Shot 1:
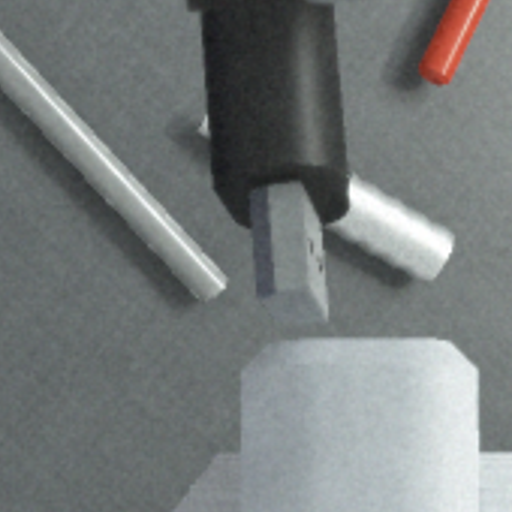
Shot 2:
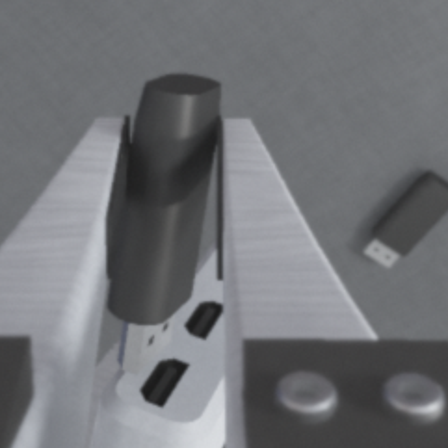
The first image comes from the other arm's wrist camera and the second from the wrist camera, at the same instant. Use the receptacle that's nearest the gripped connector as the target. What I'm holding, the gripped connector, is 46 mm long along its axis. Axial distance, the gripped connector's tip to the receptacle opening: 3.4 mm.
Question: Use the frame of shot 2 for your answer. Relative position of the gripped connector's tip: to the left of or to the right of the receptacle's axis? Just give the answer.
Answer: Left
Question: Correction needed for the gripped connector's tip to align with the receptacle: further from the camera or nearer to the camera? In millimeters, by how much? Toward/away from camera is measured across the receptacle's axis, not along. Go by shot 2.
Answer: Nearer, 1 mm
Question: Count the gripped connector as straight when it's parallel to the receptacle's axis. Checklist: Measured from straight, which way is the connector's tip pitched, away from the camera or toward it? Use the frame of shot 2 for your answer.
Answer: The tip is pitched 5° toward the camera.
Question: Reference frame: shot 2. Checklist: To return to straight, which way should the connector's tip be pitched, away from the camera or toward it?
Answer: The tip should be pitched 5° away from the camera.
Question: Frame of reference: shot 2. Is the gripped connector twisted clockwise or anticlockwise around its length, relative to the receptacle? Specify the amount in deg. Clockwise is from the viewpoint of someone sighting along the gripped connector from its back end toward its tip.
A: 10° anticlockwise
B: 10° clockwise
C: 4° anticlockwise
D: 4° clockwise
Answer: D
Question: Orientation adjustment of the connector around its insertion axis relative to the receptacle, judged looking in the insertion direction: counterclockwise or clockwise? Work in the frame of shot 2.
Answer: counterclockwise
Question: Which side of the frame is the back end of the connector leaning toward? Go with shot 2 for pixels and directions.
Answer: Left
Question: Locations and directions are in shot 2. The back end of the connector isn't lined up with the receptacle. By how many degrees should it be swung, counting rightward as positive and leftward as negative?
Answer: +3°
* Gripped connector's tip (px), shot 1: [292, 309]
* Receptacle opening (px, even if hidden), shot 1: [346, 350]
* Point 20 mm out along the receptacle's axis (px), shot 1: [344, 112]
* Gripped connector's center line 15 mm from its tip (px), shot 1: [279, 135]
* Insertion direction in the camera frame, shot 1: [0.01, 0.99, -0.12]
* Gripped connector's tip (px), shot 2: [142, 354]
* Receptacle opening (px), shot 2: [163, 380]
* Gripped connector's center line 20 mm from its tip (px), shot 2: [159, 238]
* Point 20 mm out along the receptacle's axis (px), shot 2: [187, 271]
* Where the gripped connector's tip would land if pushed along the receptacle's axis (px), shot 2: [138, 372]
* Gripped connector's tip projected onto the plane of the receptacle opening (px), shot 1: [292, 350]
